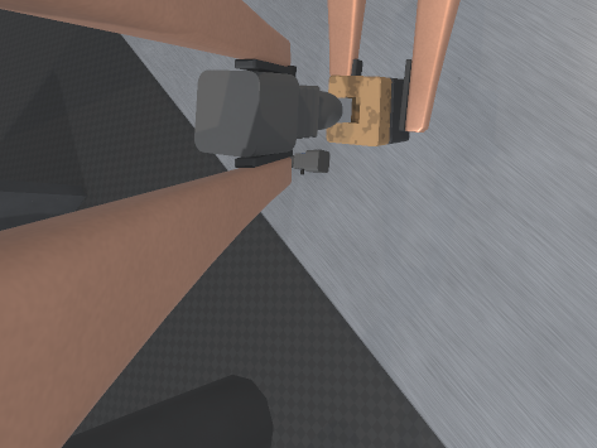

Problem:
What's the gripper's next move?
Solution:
It's lined up and straight, so slide it straight in.
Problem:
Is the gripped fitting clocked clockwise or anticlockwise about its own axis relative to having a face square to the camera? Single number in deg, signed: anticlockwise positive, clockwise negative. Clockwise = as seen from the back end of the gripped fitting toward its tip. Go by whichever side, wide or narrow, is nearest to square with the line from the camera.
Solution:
-4
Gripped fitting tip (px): (345, 109)
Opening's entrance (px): (352, 110)
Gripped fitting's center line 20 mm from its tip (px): (303, 110)
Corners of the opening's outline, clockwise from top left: (345, 96), (360, 97), (359, 123), (344, 122)
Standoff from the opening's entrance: 4.0 mm
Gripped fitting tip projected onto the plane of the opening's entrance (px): (352, 109)
